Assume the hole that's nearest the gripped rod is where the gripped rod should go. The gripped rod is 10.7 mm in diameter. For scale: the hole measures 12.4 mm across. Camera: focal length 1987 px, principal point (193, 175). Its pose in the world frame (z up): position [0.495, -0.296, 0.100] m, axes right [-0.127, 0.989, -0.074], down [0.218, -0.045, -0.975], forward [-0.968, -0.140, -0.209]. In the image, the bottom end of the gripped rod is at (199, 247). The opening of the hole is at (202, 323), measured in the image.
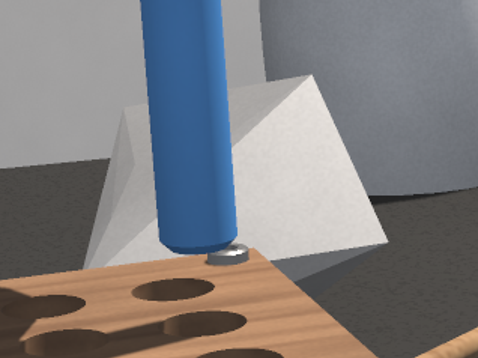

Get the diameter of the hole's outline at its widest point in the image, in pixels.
89 px
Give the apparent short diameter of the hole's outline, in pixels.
25 px
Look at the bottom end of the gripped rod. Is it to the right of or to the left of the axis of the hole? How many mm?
0 mm
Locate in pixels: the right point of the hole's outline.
(247, 320)
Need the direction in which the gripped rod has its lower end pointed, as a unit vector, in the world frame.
[0.00, 0.00, -1.00]
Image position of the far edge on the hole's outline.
(201, 311)
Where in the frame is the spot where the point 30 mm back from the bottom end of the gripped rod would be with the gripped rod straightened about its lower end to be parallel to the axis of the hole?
(182, 29)
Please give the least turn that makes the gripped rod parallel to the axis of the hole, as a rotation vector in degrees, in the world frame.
[0, 0, 0]
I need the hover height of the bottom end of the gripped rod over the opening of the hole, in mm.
11 mm
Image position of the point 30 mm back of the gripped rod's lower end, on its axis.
(182, 29)
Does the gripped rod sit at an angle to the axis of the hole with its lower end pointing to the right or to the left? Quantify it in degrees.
0.0°
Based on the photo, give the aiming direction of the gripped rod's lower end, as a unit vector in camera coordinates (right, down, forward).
[0.07, 0.98, 0.21]
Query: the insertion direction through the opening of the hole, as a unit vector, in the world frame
[0.00, 0.00, -1.00]
